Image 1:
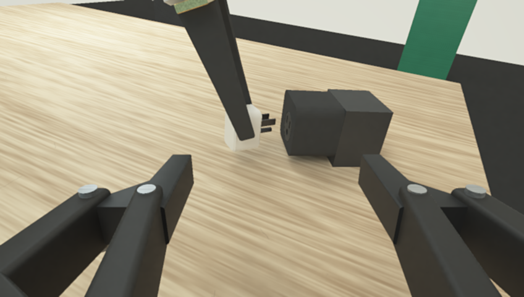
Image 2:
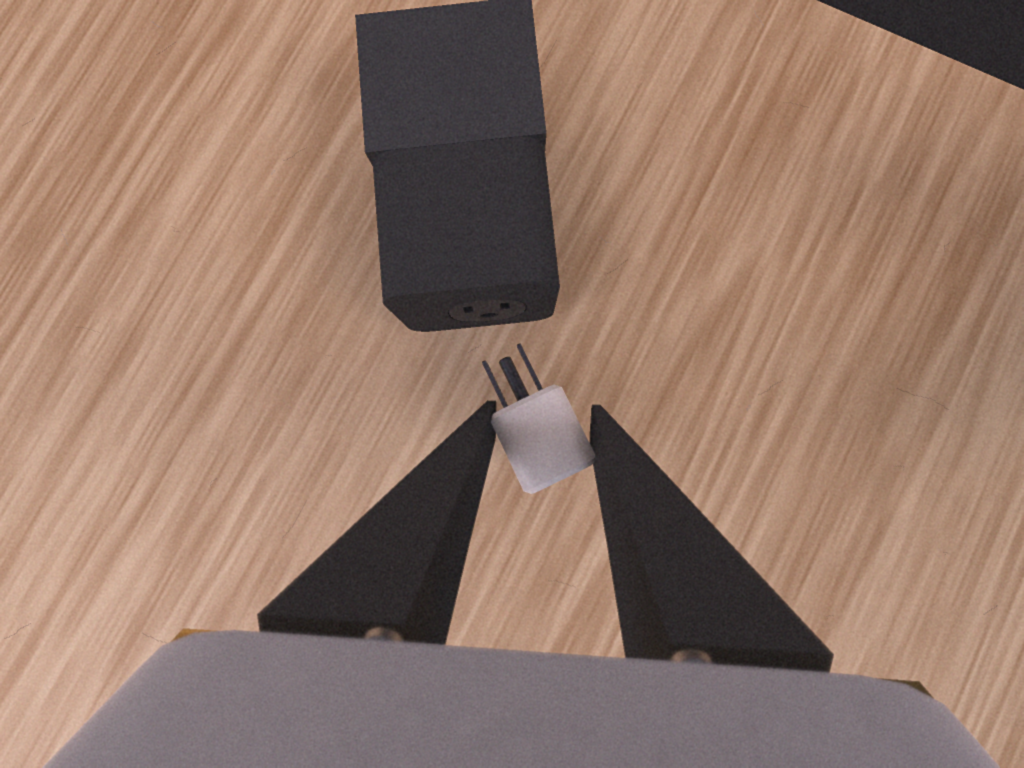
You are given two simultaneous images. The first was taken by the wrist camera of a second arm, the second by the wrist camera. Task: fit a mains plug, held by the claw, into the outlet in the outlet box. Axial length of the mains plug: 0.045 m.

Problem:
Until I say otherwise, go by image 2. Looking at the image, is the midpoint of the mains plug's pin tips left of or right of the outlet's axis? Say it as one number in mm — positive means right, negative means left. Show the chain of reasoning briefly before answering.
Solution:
Tip at [502, 356], outlet at [487, 311]
Gap along the axis ≈ 17.4 mm
Pushed straight in, it lands at [497, 306]
Its miss has a component of 10.5 px right
Scale that way ≈ 2.84 px/mm
Offset = 10.5 / 2.84 = 3.7 mm
Answer: 3.7
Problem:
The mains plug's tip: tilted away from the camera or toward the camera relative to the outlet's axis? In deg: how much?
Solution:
2° away
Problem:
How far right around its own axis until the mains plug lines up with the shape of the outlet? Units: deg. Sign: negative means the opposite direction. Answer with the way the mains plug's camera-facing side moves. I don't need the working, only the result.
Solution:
2
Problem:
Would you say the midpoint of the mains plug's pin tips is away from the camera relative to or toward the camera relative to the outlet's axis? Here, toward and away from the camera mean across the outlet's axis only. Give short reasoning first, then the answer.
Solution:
Image 2: tip at [502, 356], outlet at [487, 311]
Image 1: tip at [271, 123], outlet at [287, 126]
Let g be the gap along the axis, d the offset away from image 2's camera, and s the offset to the right in image 2
s ≈ 3.7 mm
In image 2 it looks 15.6 mm out along the axis: 0.97 g + 0.25 d = 15.6
In image 1 it looks -2.5 mm across the axis (down is positive): 0.87 d + 0.49 s = -2.5
Solving: g = 17.4 mm, d = -5.0 mm
Answer: Toward
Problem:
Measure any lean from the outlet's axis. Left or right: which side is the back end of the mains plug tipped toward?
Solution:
Right
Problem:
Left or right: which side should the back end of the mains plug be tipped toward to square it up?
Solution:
Left
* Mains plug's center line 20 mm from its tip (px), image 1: [253, 126]
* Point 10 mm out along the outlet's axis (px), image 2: [490, 338]
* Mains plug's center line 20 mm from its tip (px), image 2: [528, 408]
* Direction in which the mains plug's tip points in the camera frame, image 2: [-0.43, -0.89, 0.12]
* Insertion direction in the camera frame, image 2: [-0.10, -0.99, 0.11]
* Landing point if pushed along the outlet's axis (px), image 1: [289, 124]
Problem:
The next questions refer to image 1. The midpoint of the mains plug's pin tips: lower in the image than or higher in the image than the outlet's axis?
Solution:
Higher
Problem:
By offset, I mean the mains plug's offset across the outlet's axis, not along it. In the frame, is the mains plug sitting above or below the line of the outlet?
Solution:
Above
